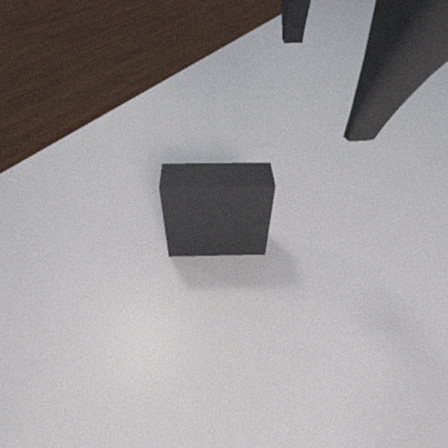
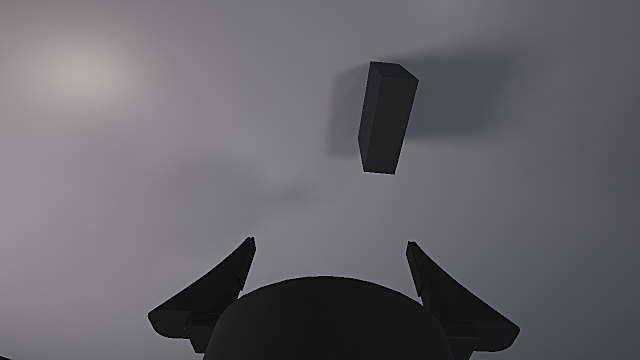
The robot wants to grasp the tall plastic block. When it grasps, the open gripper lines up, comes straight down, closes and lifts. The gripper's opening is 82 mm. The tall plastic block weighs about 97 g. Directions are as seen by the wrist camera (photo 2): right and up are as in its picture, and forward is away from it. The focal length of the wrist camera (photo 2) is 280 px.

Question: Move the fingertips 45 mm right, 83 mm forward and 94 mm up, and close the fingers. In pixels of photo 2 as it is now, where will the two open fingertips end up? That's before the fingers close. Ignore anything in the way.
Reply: (331, 110) and (430, 110)

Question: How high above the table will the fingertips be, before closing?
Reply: 19 mm

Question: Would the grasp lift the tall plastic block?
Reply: Yes.
